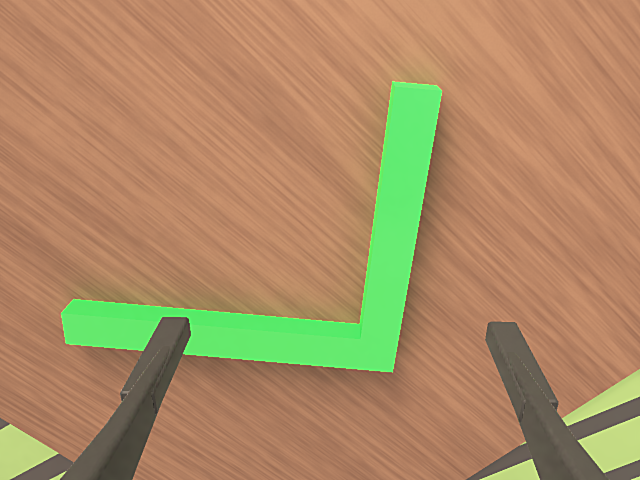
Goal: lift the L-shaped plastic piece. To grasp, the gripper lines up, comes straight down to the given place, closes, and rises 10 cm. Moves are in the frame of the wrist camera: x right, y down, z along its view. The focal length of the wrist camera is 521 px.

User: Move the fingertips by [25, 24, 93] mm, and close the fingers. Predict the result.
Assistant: A finger hits the L-shaped plastic piece on the way in.

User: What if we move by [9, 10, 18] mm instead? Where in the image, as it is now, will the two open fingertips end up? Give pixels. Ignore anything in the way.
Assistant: [226, 344] and [493, 349]

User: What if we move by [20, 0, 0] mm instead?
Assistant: [251, 326] and [547, 331]

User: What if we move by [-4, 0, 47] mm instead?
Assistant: [208, 307] and [439, 311]

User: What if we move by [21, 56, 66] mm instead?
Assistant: [273, 426] and [486, 430]

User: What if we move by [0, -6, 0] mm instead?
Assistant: [190, 308] and [485, 313]

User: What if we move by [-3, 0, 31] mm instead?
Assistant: [202, 313] and [451, 317]
